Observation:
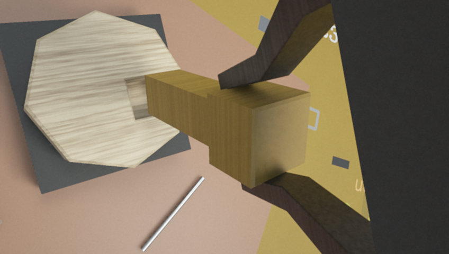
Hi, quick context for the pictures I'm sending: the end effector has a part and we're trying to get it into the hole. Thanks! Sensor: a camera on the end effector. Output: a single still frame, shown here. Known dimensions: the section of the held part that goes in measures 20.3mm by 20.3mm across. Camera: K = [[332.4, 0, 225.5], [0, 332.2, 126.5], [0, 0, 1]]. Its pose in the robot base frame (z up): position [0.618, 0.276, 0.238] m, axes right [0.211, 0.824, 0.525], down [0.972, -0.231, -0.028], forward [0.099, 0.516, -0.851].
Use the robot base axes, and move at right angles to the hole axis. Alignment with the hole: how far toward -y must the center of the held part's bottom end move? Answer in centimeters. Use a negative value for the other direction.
-0.01
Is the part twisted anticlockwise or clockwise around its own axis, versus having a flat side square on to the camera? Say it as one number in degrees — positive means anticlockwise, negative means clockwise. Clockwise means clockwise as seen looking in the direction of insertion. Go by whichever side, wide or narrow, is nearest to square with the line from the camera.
30
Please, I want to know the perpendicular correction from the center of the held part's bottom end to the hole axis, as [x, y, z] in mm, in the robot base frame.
[0.3, 0.1, 0.0]
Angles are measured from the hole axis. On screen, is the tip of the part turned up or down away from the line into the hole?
up
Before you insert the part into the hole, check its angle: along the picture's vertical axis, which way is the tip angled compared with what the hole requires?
Up
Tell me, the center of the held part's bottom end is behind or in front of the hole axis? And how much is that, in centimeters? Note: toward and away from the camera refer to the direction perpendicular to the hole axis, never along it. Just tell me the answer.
0.01 cm in front
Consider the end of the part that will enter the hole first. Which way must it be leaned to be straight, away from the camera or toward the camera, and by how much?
Away from the camera, 3°
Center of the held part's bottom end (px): (164, 91)
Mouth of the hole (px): (150, 96)
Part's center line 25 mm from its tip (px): (190, 102)
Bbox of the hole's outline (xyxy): [125, 73, 172, 120]
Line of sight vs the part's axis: 32°
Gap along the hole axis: 2.26 cm
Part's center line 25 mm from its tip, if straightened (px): (183, 84)
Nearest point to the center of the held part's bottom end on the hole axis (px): (164, 91)
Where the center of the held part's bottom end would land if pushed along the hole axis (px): (149, 95)
